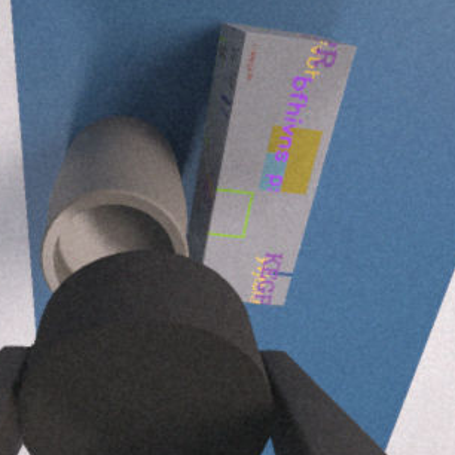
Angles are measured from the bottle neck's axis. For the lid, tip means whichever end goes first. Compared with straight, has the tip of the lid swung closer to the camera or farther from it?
closer

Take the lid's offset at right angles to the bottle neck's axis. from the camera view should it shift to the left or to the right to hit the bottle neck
to the left

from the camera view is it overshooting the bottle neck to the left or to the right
to the right
